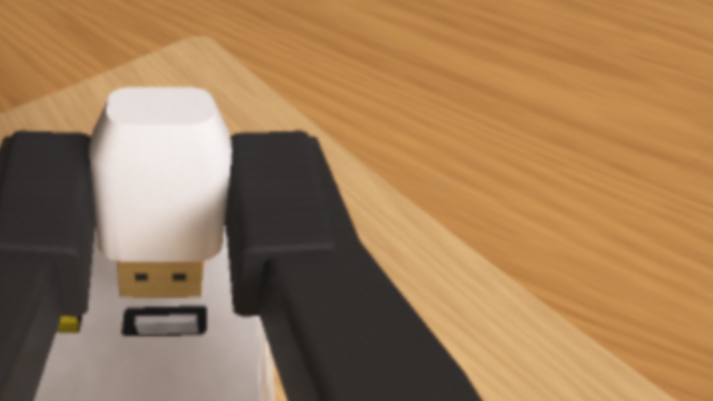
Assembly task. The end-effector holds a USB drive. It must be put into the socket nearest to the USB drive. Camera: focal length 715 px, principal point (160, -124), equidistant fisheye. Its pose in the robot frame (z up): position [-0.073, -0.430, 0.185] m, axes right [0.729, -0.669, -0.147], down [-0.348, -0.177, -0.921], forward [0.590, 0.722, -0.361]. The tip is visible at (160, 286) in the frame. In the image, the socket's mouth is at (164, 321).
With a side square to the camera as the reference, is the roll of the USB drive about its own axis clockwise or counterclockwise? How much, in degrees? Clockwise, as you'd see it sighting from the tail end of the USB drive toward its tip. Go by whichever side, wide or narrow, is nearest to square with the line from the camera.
0°
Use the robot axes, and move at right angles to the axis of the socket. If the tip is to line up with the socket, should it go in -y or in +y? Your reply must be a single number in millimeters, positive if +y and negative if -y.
0.6
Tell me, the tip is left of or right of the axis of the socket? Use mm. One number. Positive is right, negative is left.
0.8
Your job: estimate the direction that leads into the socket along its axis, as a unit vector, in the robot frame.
[0.00, 0.00, -1.00]
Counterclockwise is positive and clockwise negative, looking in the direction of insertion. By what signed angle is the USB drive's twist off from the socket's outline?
+4°
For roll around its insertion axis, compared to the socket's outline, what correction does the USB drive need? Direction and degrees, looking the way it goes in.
Clockwise 4°
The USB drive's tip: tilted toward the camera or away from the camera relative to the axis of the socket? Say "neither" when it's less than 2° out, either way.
Away
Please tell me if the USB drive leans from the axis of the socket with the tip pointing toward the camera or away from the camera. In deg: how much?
Away, 2°
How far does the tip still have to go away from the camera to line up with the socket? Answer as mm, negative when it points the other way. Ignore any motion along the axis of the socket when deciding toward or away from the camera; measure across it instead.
0.2
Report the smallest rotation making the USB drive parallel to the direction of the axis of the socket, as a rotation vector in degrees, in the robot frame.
[-6, -6, 0]
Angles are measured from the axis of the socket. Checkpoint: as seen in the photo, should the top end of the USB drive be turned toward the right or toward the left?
left
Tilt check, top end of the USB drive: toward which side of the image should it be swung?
Left
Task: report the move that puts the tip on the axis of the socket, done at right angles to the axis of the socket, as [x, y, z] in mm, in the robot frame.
[-0.6, 0.6, 0.0]
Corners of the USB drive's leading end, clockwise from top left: (120, 274), (200, 274), (201, 298), (118, 298)
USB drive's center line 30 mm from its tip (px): (160, 146)
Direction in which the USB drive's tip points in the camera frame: [0.00, 0.93, 0.38]
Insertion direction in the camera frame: [0.15, 0.92, 0.36]
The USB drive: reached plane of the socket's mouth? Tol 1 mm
No
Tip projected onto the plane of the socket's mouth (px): (169, 321)
